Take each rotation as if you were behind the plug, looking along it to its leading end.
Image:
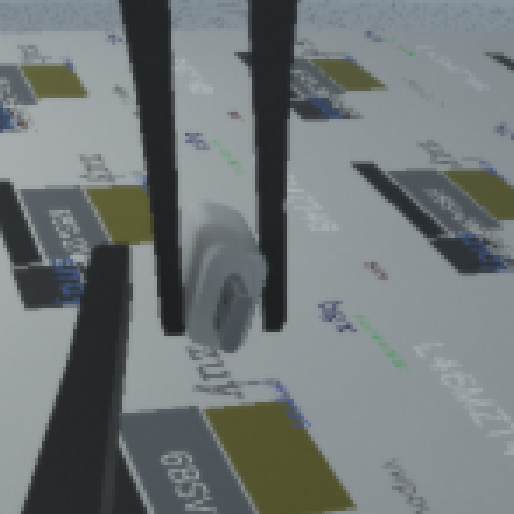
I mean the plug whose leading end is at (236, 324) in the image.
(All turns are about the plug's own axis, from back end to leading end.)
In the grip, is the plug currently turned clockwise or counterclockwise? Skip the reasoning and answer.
counterclockwise
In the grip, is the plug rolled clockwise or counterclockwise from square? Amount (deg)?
counterclockwise, 17.5 deg
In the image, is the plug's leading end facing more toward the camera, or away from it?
toward
